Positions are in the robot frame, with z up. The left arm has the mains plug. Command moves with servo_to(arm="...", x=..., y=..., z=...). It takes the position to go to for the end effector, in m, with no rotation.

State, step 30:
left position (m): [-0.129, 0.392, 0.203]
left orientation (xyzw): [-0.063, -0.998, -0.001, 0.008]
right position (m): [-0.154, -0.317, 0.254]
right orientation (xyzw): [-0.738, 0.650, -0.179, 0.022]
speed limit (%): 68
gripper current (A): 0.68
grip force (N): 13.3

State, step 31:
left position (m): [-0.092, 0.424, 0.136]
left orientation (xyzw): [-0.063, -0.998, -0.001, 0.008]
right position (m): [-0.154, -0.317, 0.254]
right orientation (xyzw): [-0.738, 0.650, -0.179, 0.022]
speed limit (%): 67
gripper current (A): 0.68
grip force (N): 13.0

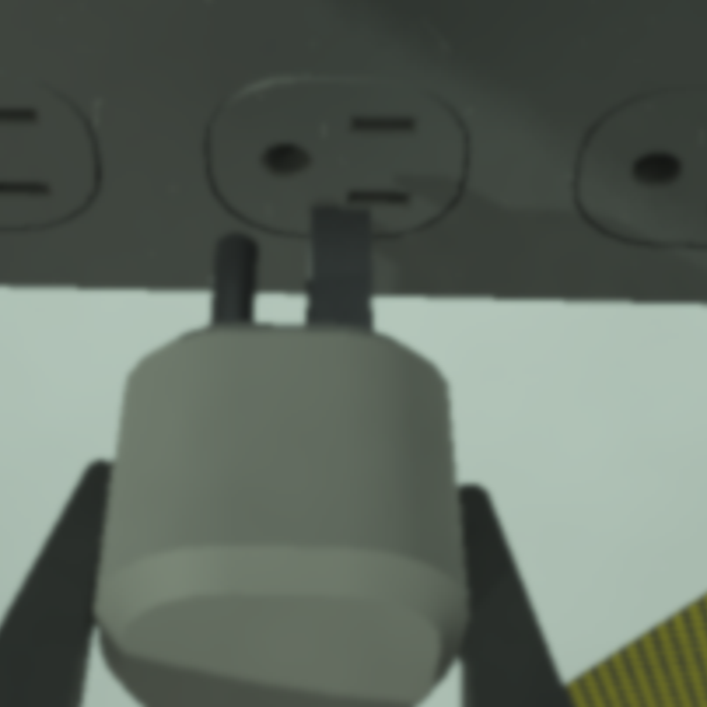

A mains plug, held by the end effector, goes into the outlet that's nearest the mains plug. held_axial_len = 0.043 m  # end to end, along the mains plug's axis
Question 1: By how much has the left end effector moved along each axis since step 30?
[0.037, 0.032, -0.067]
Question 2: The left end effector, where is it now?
[-0.092, 0.424, 0.136]
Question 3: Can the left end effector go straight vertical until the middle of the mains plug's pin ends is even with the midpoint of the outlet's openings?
servo_to(arm="left", x=-0.092, y=0.424, z=0.125)
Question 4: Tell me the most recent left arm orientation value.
[-0.063, -0.998, -0.001, 0.008]
